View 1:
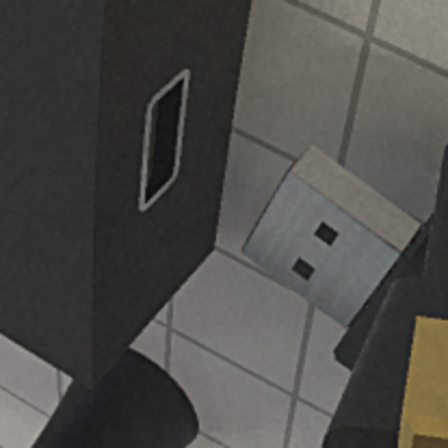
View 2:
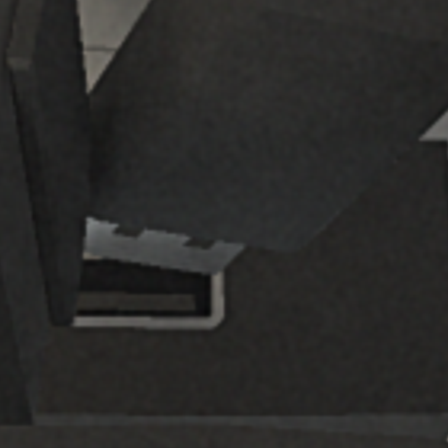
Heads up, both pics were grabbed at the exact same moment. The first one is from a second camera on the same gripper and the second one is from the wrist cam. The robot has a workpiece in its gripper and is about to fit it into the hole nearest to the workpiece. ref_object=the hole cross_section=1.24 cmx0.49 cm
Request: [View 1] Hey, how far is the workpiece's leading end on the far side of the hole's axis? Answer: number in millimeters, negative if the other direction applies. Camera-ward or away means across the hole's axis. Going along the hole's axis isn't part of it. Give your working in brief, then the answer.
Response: View 1: tip at (273, 198), hole at (163, 141)
View 2: tip at (141, 235), hole at (134, 287)
Let g be the gap along the axis, d the offset away from view 1's camera, and s the offset downward in view 1
s ≈ -0.2 mm
In view 1 it looks 10.9 mm out along the axis: 0.93 g + 0.38 d = 10.9
In view 2 it looks -0.1 mm across the axis (right is positive): 0.62 d + 0.78 s = -0.1
Solving: g = 11.7 mm, d = 0.1 mm
=> 0.1
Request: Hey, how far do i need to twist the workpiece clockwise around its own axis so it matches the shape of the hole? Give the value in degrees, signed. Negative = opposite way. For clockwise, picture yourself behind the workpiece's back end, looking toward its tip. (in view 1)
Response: -3
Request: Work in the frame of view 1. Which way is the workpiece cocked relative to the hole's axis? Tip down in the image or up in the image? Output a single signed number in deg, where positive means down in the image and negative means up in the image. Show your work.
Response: Tip at (273, 198)
10 mm back along its center line: (366, 265)
If it were straight, that would be at (372, 250)
The difference has a component of 16.9 px down in the image
At about 11.55 px/mm, that's 16.9 / 11.55 = 1.5 mm
Its back end leans asin(1.5 / 10) = 9° that way, so its tip points up in the image
=> -9
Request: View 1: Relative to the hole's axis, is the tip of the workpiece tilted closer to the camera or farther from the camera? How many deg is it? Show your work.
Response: If it were straight, the workpiece would be seen about 74° from end-on
It's seen about 85° from end-on
Its back end leans 85 - 74 = 11° farther from the camera, so its tip points closer to the camera
=> 11° closer
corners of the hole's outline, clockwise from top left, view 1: (151, 104), (184, 75), (173, 175), (143, 205)
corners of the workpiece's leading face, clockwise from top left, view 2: (64, 194), (219, 220), (218, 276), (60, 251)
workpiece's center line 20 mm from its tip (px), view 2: (233, 127)
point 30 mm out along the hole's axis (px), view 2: (159, 141)
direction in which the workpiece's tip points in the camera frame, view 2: [-0.38, 0.52, 0.77]
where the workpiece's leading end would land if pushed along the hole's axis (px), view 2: (132, 286)
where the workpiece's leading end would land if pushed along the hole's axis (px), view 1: (163, 140)
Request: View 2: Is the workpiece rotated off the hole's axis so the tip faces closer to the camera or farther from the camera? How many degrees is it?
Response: 3° closer
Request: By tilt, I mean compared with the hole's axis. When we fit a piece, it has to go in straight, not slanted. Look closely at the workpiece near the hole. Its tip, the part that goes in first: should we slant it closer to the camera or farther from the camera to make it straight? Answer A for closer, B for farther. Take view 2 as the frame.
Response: B
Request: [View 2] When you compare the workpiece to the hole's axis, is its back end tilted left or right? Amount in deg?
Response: 13° right
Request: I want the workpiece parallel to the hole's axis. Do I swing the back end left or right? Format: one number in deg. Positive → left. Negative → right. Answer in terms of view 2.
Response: 13
